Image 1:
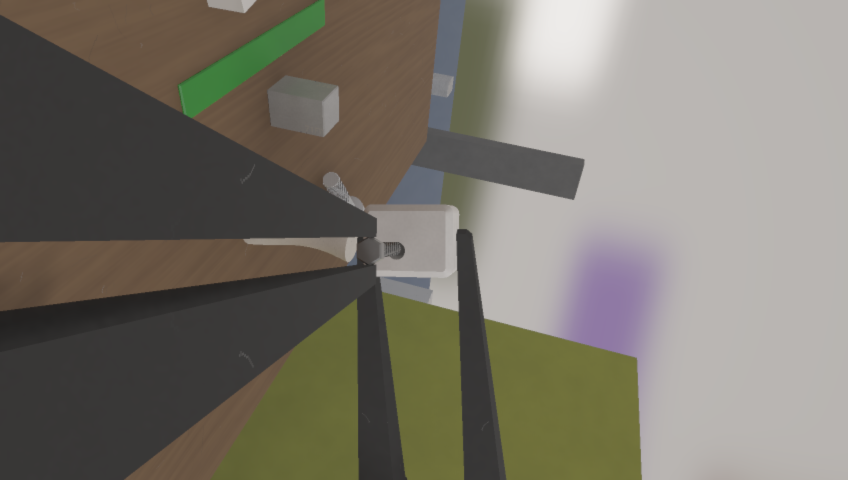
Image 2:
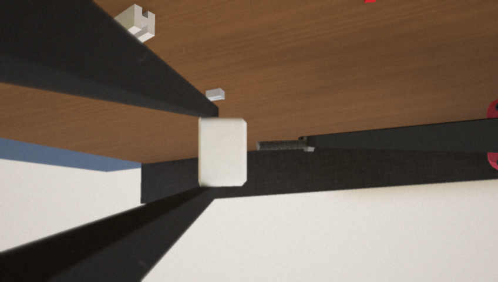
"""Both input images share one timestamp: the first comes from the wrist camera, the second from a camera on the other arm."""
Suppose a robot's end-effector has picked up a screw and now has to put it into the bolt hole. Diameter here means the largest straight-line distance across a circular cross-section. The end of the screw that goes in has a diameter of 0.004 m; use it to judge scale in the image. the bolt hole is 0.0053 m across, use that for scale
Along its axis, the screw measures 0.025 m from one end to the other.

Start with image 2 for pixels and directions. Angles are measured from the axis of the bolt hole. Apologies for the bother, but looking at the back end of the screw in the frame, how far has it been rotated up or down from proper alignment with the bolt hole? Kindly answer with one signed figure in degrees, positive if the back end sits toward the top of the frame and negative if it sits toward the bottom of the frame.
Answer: +2°

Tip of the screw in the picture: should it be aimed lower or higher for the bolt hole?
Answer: higher

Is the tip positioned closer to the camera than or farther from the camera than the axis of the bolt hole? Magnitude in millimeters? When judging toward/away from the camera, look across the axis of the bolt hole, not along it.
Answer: Farther, 1 mm

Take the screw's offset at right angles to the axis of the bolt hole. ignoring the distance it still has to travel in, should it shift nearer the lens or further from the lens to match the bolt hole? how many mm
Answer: nearer the lens, 1 mm

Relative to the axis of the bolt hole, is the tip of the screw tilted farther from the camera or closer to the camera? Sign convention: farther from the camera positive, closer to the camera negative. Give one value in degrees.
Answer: -2

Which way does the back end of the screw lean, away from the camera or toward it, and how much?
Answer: Away from the camera, 2 degrees.

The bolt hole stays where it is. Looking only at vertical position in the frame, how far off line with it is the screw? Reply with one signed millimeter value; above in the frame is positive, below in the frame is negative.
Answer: -1 mm

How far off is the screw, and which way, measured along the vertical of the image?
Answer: 1 mm toward the bottom
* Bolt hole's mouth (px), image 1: (396, 250)
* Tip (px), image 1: (394, 248)
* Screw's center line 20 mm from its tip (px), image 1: (373, 250)
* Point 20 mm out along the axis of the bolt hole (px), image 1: (379, 255)
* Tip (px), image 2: (257, 145)
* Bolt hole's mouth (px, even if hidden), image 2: (243, 143)
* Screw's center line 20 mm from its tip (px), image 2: (302, 144)
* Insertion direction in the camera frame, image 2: [-0.98, 0.00, -0.19]
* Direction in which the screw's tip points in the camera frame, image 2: [-0.97, 0.03, -0.23]
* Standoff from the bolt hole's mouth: 6 mm
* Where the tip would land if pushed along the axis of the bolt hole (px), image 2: (243, 145)
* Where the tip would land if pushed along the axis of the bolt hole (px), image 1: (398, 247)

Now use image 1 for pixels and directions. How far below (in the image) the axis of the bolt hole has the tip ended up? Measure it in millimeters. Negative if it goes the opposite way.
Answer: -1

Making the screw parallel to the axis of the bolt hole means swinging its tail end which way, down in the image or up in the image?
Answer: Down

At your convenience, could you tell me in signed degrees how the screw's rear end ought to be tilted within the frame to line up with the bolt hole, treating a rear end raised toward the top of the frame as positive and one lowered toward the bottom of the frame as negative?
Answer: -2°
